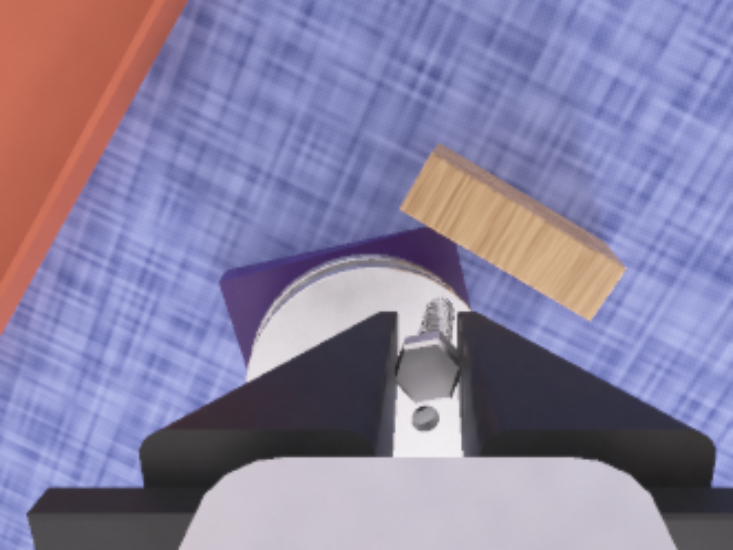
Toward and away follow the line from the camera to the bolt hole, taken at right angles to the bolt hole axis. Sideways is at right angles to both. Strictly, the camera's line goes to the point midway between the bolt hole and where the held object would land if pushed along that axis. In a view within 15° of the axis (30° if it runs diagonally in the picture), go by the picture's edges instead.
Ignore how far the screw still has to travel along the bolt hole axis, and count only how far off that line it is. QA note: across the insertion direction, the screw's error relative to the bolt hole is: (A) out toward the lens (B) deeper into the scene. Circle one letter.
A

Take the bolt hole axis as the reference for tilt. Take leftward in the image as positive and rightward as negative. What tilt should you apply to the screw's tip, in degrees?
12.4°

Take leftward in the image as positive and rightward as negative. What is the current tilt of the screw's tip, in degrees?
-12.4°

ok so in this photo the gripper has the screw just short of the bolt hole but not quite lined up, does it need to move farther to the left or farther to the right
farther to the left
